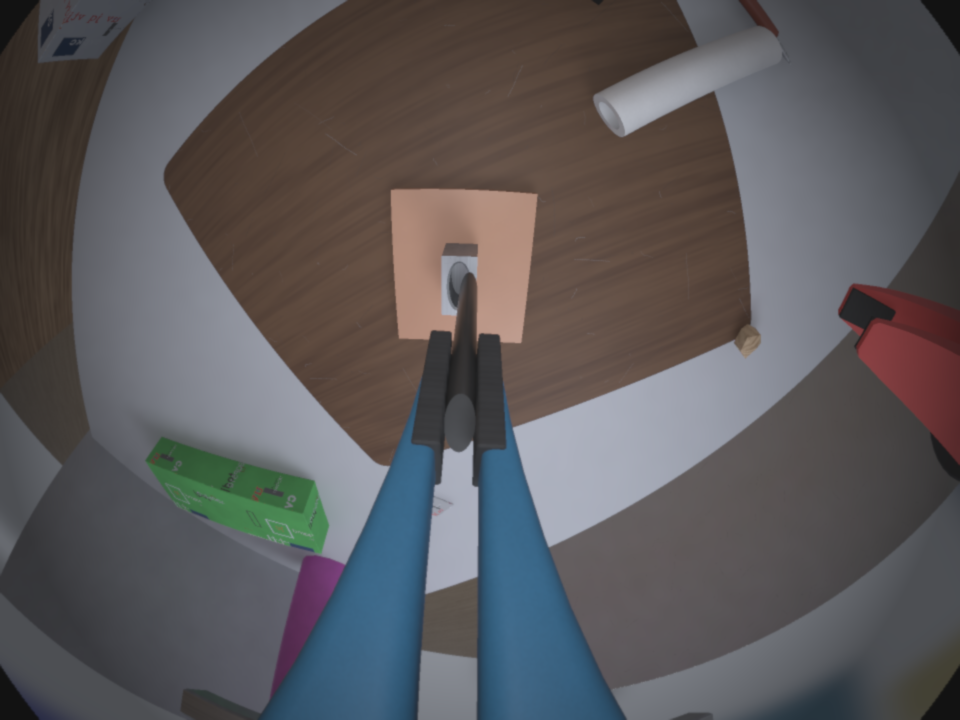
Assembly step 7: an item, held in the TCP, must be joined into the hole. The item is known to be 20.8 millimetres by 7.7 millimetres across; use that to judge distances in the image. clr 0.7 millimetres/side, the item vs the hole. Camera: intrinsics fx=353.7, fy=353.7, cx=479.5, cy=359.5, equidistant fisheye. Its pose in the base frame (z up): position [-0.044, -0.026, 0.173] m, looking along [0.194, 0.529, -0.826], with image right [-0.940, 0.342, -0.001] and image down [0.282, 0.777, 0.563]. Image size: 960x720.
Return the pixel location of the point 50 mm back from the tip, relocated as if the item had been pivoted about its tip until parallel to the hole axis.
[463, 363]
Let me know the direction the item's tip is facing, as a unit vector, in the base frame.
[-0.01, -0.02, -1.00]
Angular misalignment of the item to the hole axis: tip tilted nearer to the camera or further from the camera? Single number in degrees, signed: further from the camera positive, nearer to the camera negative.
-1
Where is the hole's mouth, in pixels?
[458, 286]
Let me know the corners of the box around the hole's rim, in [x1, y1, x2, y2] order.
[448, 264, 468, 308]
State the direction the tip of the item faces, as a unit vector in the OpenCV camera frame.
[0.00, -0.58, 0.81]
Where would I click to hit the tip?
[468, 295]
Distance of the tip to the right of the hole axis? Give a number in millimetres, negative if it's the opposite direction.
4.4
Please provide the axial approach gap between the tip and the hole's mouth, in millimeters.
10.3 mm
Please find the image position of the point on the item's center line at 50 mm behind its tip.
[463, 366]
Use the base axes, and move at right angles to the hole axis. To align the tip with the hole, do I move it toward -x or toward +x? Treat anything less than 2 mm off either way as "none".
+x
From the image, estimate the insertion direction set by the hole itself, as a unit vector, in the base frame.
[0.00, 0.00, -1.00]
